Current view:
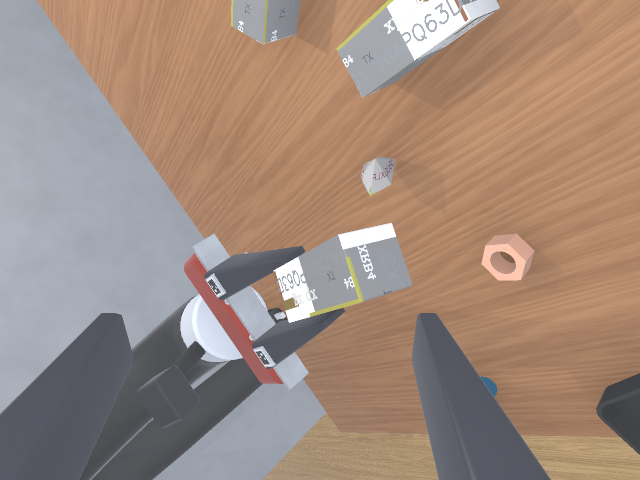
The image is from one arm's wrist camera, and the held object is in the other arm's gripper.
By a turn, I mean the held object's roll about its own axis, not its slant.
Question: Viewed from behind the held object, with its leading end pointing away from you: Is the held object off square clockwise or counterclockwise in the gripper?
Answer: counterclockwise
